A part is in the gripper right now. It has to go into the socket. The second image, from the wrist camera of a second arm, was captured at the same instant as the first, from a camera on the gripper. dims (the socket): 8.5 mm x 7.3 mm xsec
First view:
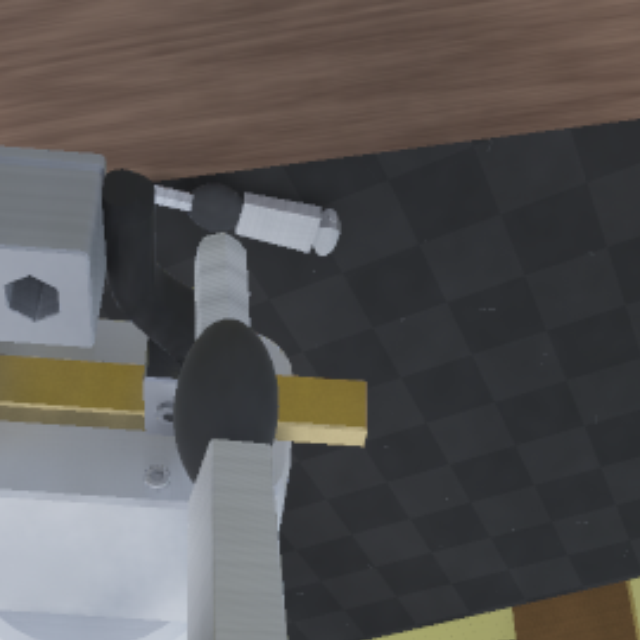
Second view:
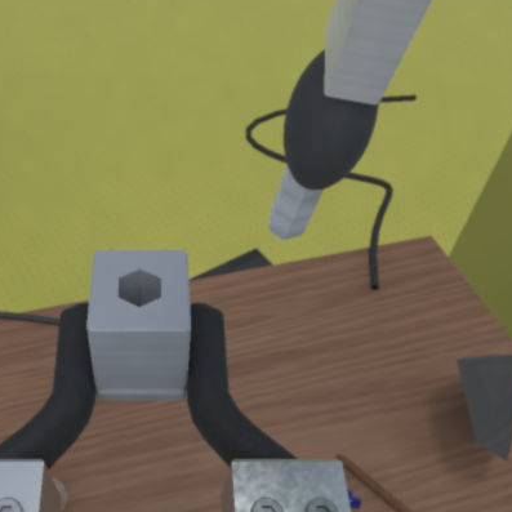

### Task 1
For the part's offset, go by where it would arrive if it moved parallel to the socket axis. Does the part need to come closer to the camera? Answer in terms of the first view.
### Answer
No.

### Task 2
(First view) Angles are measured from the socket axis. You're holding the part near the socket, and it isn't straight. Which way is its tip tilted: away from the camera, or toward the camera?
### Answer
toward

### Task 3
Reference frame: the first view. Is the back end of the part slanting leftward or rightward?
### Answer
It slants rightward.

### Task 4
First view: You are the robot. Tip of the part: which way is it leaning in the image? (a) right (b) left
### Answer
b

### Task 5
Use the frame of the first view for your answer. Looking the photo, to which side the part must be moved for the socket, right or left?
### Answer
Left

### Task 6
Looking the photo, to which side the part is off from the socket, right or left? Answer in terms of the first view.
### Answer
Right

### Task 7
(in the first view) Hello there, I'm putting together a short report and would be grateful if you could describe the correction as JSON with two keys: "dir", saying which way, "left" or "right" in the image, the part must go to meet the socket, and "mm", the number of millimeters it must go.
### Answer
{"dir": "left", "mm": 24.2}

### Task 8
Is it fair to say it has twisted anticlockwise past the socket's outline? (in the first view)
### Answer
No

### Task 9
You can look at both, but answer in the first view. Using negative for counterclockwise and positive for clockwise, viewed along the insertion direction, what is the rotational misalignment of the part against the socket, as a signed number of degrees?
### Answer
+9.4°

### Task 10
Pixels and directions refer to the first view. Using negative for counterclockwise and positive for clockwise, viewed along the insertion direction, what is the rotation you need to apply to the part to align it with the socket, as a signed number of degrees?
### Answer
-9.4°
